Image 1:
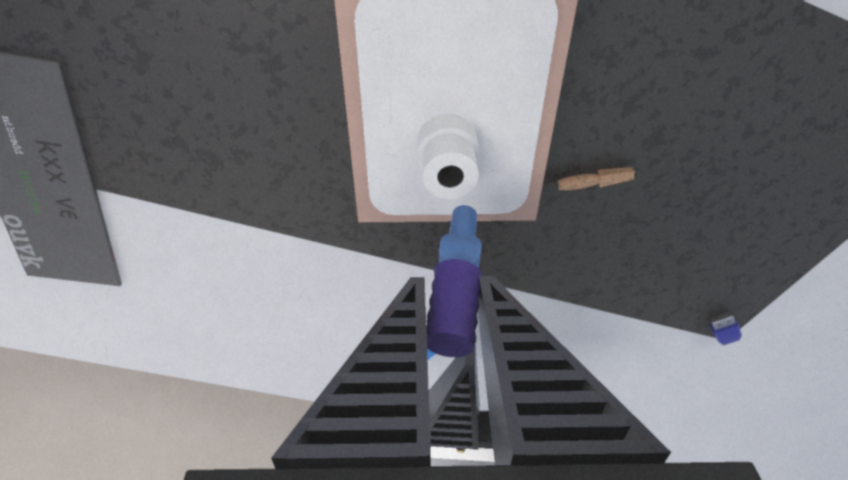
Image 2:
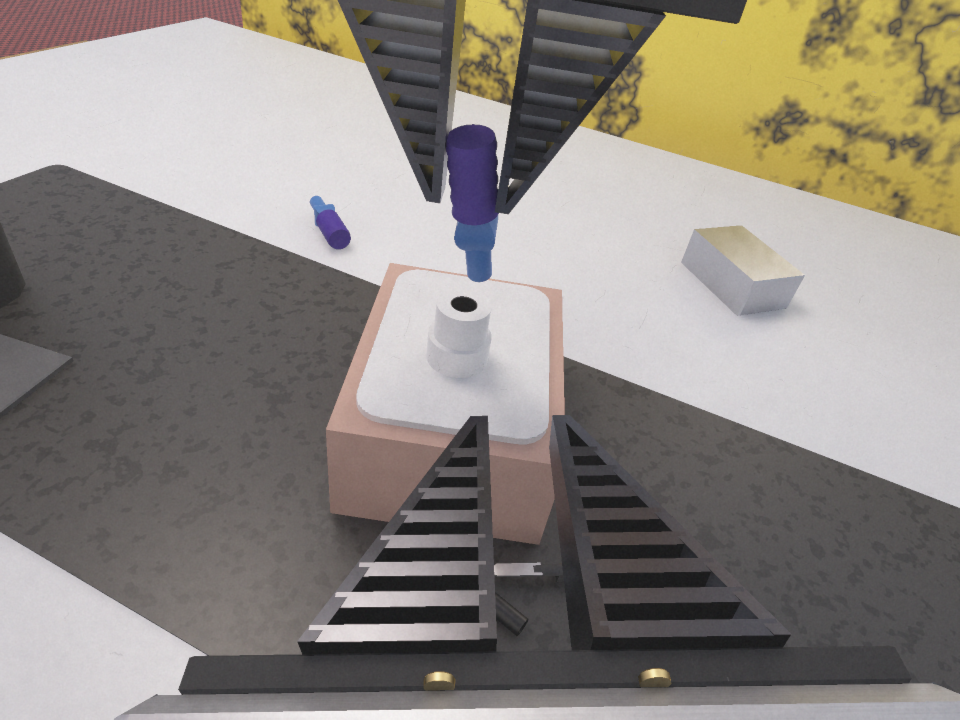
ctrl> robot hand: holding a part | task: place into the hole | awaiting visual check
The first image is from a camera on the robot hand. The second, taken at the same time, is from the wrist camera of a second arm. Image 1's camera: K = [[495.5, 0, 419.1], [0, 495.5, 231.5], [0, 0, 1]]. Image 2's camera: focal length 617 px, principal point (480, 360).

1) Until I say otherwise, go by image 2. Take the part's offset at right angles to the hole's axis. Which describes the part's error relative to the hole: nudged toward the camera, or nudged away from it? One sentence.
It's nudged toward the camera.

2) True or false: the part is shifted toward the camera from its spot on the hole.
True

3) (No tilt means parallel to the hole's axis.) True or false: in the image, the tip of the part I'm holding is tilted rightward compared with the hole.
True

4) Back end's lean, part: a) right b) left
b

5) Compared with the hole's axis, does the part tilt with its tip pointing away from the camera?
Yes

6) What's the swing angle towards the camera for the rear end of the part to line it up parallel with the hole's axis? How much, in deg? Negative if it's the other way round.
-9
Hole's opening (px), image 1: (450, 176)
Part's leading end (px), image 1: (464, 213)
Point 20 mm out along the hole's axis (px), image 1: (454, 210)
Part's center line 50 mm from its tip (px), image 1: (449, 341)
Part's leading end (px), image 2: (479, 274)
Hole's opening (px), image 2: (464, 304)
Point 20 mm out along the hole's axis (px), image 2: (470, 257)
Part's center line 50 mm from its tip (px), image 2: (471, 140)
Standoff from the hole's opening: 17 mm
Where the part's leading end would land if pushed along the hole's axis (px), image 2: (473, 312)
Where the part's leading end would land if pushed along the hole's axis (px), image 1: (461, 186)

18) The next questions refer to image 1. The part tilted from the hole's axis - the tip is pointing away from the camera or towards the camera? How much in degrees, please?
Towards, 7°

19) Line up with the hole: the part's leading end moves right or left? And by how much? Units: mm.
Left, 3 mm

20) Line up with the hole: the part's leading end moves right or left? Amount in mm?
Left, 3 mm

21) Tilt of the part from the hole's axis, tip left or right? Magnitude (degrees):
Right, 10°
